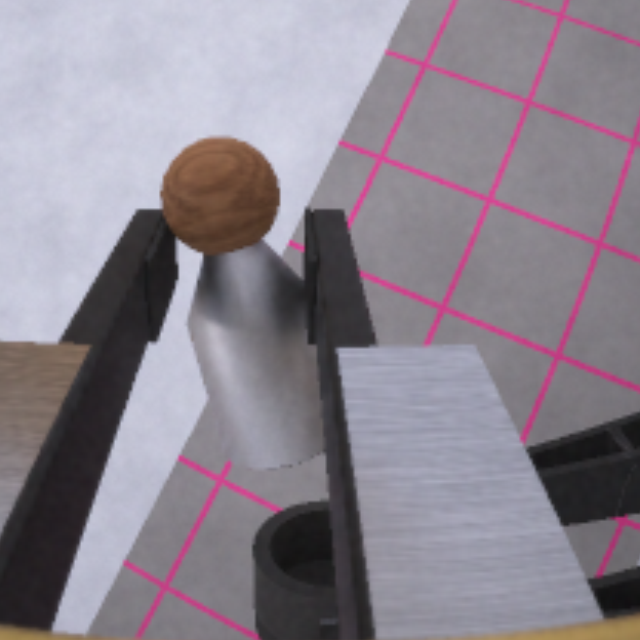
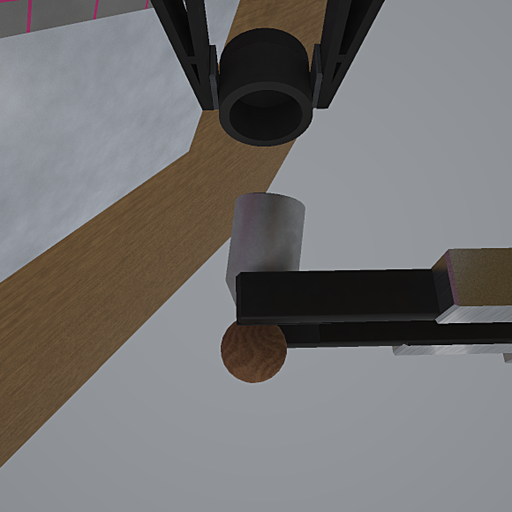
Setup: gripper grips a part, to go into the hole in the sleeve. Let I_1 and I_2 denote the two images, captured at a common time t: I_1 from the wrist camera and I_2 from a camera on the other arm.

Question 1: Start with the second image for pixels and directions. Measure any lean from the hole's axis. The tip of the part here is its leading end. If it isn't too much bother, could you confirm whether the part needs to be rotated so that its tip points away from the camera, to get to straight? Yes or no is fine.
Yes

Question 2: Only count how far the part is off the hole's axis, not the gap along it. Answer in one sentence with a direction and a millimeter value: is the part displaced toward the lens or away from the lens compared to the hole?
It is displaced 10 mm away from the lens.

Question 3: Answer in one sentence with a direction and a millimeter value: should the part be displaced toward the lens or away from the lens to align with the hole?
It should be displaced 10 mm toward the lens.

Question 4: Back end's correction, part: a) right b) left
a
